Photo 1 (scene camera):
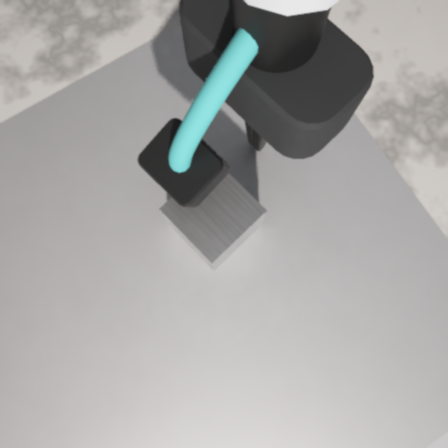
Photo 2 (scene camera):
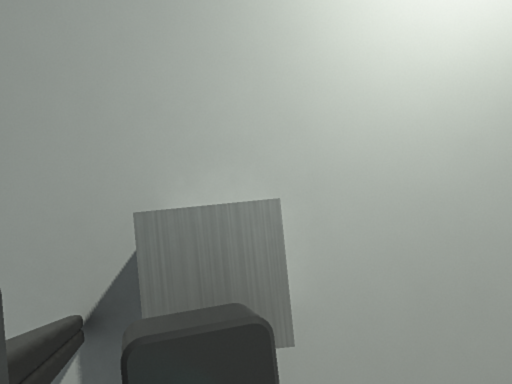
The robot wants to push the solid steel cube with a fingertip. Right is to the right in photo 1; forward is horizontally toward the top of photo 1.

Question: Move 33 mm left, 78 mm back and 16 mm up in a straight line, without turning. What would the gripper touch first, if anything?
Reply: The solid steel cube
